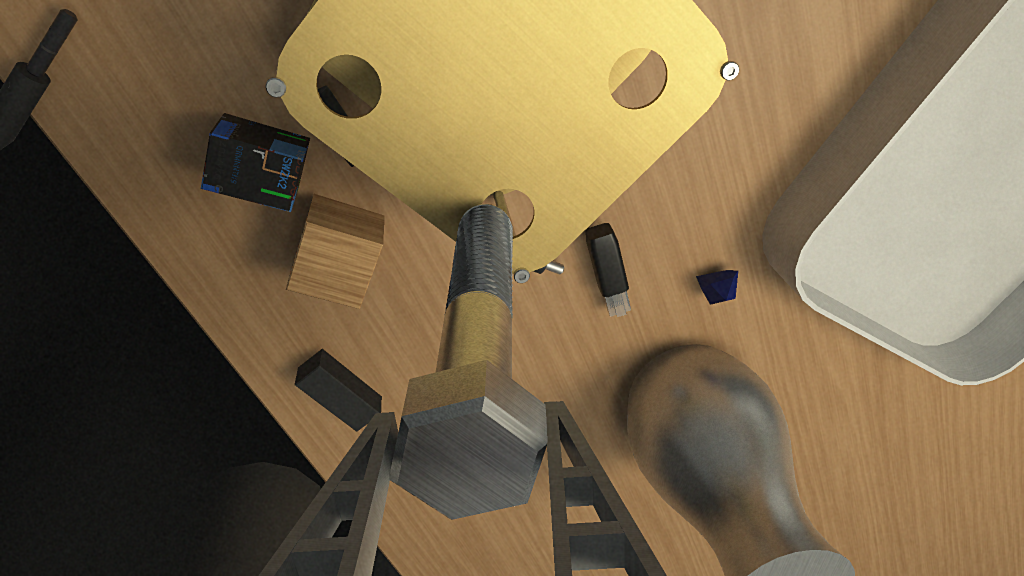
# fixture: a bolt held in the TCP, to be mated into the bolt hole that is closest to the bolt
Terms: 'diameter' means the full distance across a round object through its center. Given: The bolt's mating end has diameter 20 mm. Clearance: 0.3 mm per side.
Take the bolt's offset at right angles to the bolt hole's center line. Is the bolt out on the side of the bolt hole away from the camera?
Yes
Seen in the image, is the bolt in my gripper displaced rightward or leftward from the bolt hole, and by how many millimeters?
Leftward, 8.7 mm
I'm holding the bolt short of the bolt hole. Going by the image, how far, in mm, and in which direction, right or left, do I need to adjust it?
8.7 mm, right
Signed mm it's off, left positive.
8.7 mm
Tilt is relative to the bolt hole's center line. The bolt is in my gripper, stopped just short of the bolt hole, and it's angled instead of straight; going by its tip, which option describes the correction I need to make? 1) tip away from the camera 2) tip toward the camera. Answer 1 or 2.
2
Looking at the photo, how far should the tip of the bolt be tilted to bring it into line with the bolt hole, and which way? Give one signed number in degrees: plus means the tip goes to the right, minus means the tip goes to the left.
-7°
